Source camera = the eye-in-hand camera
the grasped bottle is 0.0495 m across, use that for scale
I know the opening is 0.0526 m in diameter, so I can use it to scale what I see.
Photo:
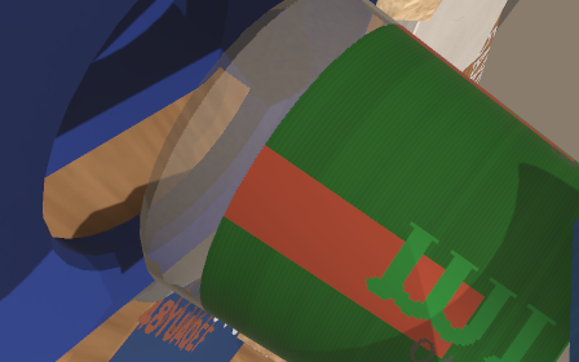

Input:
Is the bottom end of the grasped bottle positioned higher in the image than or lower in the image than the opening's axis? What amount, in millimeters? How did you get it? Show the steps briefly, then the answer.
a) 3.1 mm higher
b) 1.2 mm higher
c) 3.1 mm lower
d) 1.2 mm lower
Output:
Leading end at (254, 134), opening at (203, 109)
Gap along the axis ≈ 7.3 mm
Pushed straight in, it lands at (206, 101)
Its miss has a component of 8.3 px toward the top of the picture
Scale that way ≈ 7.07 px/mm
Offset = 8.3 / 7.07 = 1.2 mm
=> b

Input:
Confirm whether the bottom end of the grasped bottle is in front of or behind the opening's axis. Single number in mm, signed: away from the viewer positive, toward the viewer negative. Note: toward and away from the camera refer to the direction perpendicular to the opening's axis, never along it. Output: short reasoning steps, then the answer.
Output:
Leading end at (254, 134), opening at (203, 109)
Gap along the axis ≈ 7.3 mm
Pushed straight in, it lands at (206, 101)
Its miss has a component of 1.3 px toward the viewer
Scale that way ≈ 3.12 px/mm
Offset = 1.3 / 3.12 = 0.4 mm
=> -0.4
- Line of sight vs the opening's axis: 69°
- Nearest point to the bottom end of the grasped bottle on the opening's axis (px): (250, 142)
